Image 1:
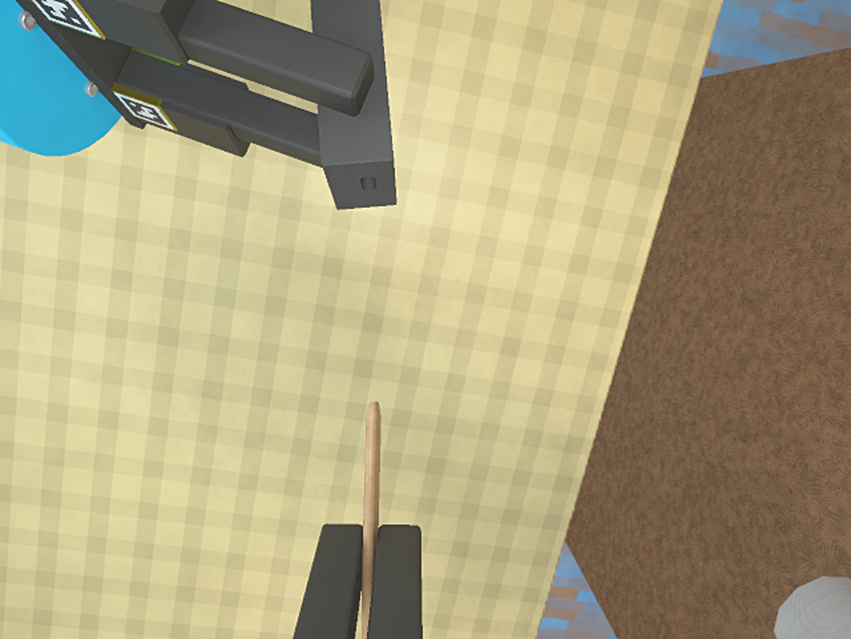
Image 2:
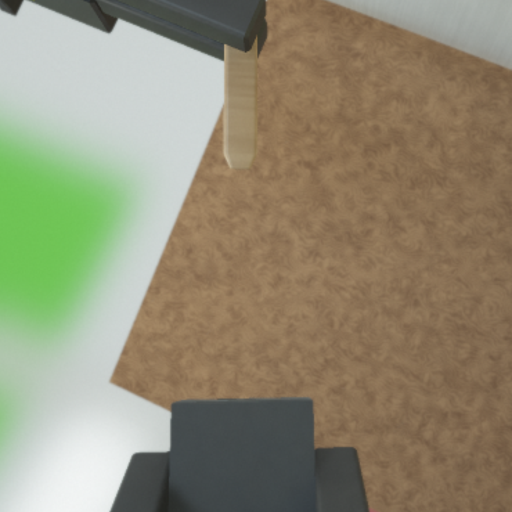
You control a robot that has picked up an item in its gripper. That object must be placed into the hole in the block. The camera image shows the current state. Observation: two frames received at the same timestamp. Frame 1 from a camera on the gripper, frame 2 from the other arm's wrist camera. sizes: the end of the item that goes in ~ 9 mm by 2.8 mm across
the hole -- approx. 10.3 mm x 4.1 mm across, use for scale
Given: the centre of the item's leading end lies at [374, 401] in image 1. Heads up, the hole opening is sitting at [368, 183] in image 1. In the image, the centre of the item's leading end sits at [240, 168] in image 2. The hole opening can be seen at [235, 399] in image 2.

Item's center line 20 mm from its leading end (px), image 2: [240, 96]
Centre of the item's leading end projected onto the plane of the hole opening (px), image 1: [357, 186]
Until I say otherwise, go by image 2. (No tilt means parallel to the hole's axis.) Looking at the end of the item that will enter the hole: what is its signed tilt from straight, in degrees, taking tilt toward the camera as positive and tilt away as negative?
-6°
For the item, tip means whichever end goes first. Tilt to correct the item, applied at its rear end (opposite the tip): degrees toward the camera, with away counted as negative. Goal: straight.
-6°
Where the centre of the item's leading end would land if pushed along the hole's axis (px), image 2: [239, 399]
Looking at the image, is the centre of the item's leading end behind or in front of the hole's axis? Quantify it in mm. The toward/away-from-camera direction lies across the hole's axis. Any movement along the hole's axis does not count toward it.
3.3 mm in front
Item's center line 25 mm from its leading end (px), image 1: [371, 500]
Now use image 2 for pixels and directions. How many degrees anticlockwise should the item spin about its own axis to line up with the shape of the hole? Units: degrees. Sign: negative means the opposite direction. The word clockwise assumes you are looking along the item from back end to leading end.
-7
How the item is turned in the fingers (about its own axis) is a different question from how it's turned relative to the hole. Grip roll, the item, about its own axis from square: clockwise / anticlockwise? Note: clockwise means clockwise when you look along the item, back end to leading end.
Anticlockwise
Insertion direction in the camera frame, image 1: [-0.09, -0.98, 0.18]
